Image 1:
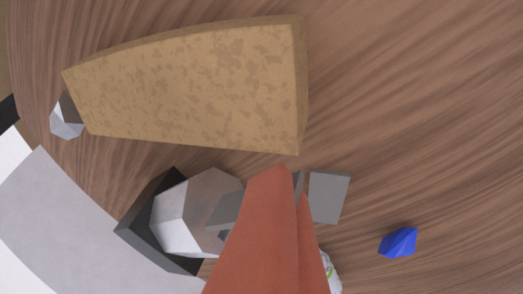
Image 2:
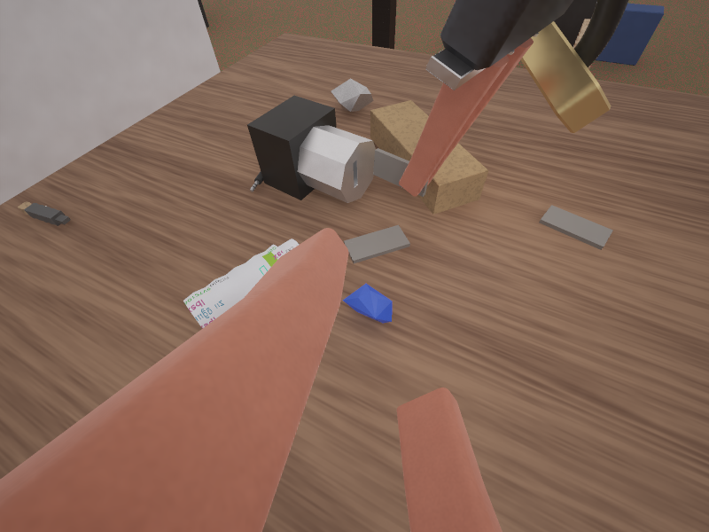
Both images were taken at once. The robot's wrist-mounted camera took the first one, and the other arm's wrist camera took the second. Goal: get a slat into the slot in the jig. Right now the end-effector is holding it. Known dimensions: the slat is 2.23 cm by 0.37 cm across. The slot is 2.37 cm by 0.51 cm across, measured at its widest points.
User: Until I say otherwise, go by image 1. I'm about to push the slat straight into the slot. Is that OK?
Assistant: No. Swing the slat's back end 3 degrees toward the camera, pivoting on its tip. Roll it 4 degrees counterclockwise, as seen from its back end. Shift the slat 6.4 mm down in the image and 15.2 mm away from the camera. Then push it straight in.

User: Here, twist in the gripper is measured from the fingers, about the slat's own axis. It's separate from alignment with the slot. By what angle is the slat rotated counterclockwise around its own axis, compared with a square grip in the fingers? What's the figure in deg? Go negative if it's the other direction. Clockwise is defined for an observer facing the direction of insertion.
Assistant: 0

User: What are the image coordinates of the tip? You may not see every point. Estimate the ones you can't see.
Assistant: [215, 212]

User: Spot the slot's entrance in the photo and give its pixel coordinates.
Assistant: [228, 222]

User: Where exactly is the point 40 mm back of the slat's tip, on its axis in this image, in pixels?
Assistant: [280, 196]

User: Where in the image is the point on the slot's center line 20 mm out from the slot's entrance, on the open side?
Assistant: [253, 217]

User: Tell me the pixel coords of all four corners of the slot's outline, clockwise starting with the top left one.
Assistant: [233, 203], [238, 208], [224, 241], [217, 236]

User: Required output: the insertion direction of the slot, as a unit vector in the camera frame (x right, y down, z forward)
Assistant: [-0.74, 0.35, 0.58]

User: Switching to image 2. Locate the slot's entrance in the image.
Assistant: [355, 174]

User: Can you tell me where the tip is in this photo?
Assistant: [375, 161]

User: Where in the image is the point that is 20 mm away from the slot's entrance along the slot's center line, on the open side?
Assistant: [376, 182]

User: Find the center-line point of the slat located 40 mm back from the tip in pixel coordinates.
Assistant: [417, 179]

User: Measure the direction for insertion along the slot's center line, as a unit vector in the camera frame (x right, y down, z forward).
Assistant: [-0.81, -0.44, 0.39]

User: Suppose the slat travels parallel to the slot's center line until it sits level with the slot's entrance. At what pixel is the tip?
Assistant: [365, 158]

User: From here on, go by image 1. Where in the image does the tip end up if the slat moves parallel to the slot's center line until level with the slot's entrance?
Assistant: [205, 215]
